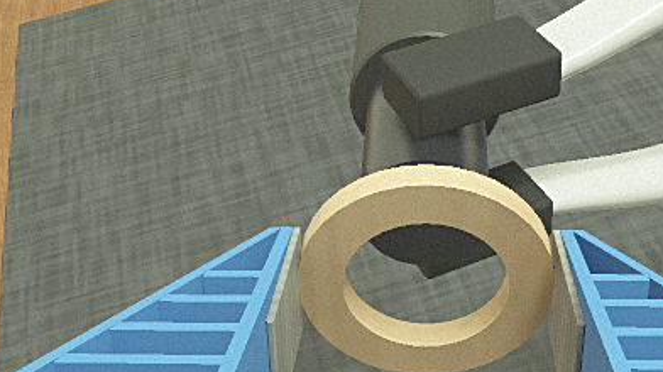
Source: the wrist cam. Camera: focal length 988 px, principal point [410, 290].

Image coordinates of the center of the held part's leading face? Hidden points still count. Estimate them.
[425, 266]
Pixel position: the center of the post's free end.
[424, 215]
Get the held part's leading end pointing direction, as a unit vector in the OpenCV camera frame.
[0.02, -0.68, 0.73]
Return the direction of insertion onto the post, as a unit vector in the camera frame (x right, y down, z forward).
[0.02, -0.68, 0.73]
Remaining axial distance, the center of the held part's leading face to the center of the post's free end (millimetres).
26 mm
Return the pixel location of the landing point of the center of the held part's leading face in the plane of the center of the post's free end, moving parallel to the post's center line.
[427, 161]
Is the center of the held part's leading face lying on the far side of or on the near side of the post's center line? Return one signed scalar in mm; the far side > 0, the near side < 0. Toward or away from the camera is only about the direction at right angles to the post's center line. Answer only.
-11
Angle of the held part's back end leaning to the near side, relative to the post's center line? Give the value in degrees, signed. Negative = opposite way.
0
